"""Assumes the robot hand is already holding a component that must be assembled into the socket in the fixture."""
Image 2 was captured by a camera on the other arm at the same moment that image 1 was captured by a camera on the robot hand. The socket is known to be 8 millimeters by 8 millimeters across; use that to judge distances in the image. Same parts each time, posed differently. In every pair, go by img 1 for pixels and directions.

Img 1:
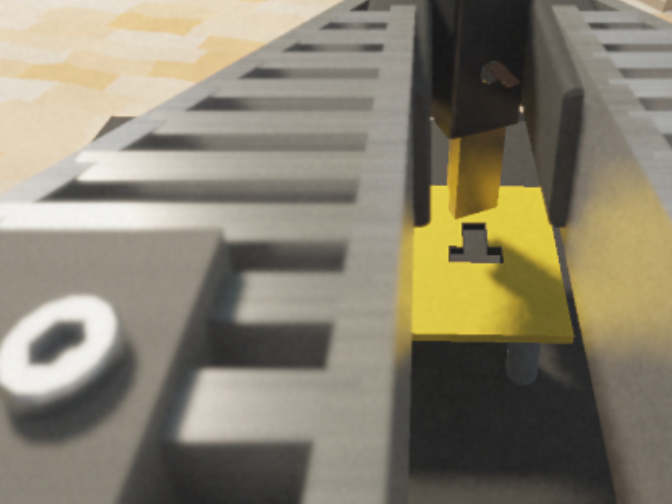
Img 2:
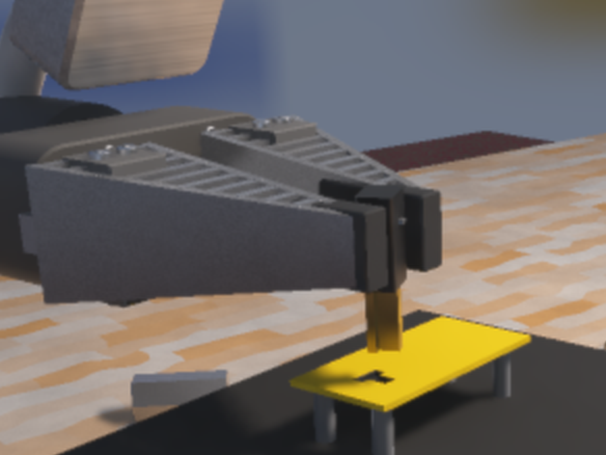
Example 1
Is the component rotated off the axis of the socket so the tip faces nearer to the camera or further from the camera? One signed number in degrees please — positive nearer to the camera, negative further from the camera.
1

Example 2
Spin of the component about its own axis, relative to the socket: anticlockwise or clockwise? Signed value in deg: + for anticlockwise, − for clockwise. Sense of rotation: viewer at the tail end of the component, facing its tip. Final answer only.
25

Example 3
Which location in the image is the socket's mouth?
(475, 241)

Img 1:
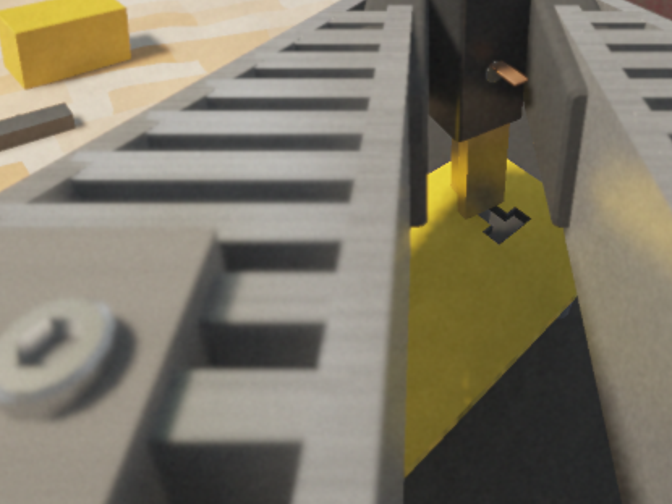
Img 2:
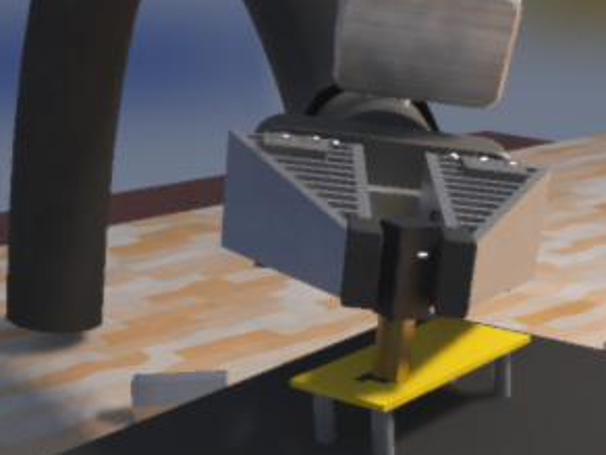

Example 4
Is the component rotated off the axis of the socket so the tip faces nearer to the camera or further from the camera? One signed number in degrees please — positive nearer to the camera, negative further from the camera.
-3

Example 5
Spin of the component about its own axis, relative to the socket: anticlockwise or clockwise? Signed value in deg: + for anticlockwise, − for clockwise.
-15

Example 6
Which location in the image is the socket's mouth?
(494, 215)

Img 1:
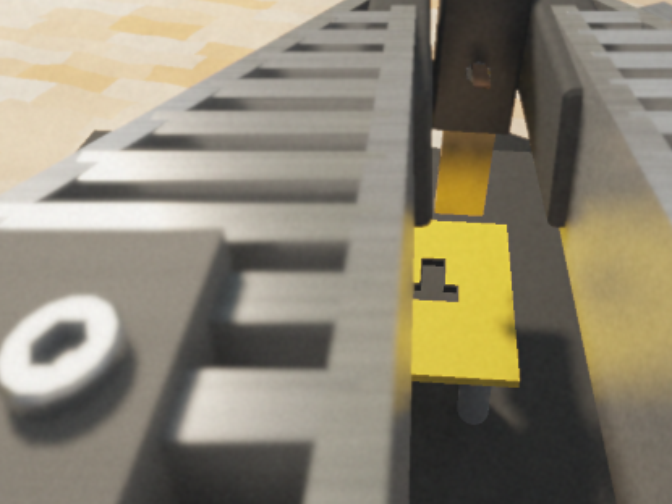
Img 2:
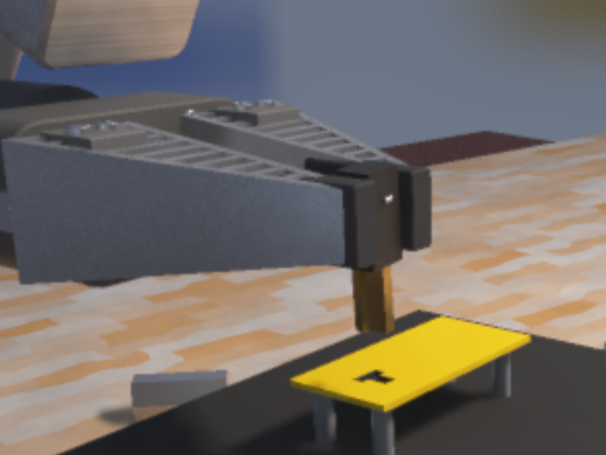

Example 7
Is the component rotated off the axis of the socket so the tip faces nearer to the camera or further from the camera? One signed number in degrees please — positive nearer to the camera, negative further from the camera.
1

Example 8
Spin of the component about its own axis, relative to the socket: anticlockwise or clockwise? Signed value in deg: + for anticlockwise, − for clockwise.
3

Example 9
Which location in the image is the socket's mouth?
(432, 278)

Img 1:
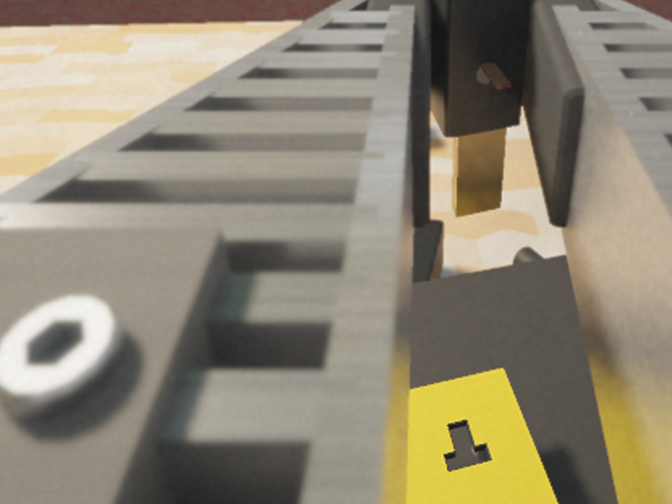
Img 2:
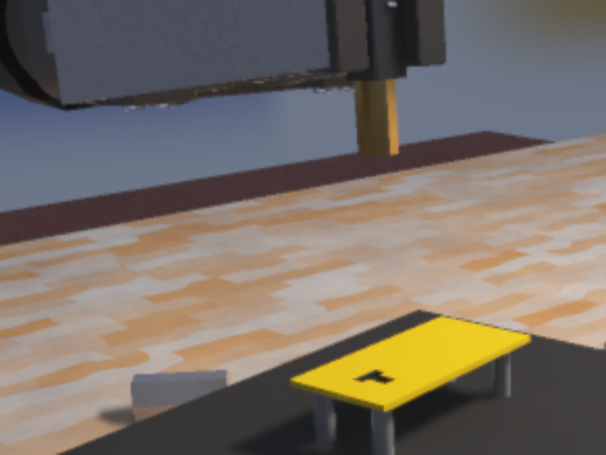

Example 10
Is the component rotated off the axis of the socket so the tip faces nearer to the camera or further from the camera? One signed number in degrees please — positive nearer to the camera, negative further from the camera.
-4

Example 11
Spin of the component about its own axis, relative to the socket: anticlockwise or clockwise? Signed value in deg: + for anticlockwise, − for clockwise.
2

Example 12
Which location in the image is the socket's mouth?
(463, 443)
